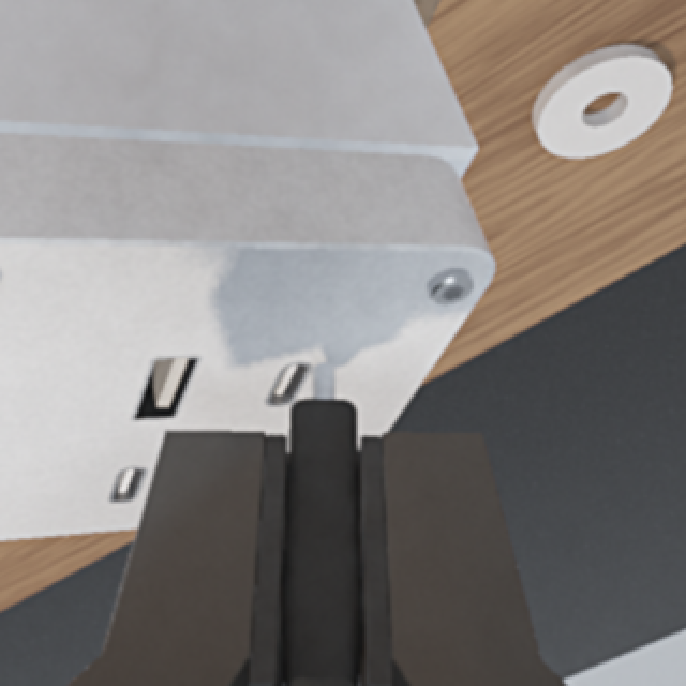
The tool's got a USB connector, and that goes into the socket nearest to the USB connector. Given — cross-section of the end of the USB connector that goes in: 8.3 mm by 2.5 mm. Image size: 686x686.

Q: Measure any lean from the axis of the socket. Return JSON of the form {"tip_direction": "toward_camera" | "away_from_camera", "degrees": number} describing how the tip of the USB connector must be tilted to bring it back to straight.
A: {"tip_direction": "toward_camera", "degrees": 17}
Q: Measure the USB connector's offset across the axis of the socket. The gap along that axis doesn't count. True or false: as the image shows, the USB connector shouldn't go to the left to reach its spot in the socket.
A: False
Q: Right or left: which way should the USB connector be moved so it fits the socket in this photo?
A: left
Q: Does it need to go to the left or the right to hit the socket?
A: left
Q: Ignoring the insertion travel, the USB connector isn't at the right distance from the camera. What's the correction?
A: Move it farther from the camera.
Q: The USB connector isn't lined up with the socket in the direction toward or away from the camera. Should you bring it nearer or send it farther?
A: Farther
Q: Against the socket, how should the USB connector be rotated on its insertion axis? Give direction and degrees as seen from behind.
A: Clockwise 17°
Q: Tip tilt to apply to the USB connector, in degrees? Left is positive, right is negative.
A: +12°
